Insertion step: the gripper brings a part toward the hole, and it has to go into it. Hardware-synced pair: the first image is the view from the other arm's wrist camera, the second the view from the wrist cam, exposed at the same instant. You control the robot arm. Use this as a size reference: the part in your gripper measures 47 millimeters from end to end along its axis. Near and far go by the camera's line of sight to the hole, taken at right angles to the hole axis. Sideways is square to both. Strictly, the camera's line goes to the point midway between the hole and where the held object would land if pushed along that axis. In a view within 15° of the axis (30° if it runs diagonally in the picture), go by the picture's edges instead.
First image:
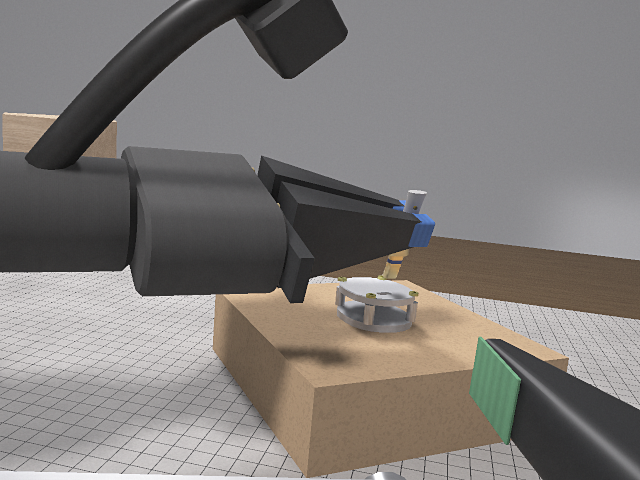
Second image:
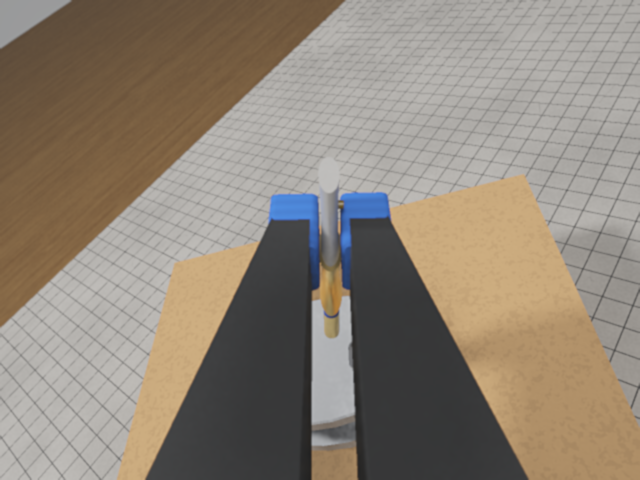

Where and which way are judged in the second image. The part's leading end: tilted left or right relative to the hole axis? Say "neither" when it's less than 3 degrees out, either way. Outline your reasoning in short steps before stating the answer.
Leading end at (331, 325)
30 mm back along its center line: (330, 239)
If it were straight, that would be at (284, 247)
The difference has a component of 43.0 px right
At about 4.95 px/mm, that's 43.0 / 4.95 = 8.7 mm
Its back end leans asin(8.7 / 30) = 17° that way, so its leading end points left
So: Left
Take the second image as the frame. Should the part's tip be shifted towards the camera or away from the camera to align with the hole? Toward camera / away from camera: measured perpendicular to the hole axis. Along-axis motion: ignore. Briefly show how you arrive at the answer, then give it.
The second image: leading end at (331, 325), hole at (357, 353)
The first image: leading end at (389, 276), hole at (384, 293)
Let g be the gap along the axis, d the offset away from the second image's camera, and s the offset to the right in the second image
s ≈ -1.8 mm
In the second image it looks 8.8 mm out along the axis: 0.55 g + 0.83 d + 0.01 s = 8.8
In the first image it looks 8.6 mm out along the axis: 0.97 g + 0.22 d - 0.14 s = 8.6
Solving: g = 7.3 mm, d = 5.8 mm
So: Towards
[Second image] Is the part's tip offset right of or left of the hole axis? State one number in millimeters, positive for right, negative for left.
-1.8
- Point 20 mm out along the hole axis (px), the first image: (388, 253)
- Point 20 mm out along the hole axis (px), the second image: (331, 309)
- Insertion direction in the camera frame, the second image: [0.34, 0.65, 0.68]
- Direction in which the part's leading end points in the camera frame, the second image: [0.03, 0.70, 0.71]
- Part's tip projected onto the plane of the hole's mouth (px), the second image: (340, 341)
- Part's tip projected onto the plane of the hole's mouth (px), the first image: (387, 290)
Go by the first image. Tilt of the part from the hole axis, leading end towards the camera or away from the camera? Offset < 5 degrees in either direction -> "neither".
Away
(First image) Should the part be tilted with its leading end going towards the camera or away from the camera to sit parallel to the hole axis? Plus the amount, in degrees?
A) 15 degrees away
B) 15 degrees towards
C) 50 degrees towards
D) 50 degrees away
B
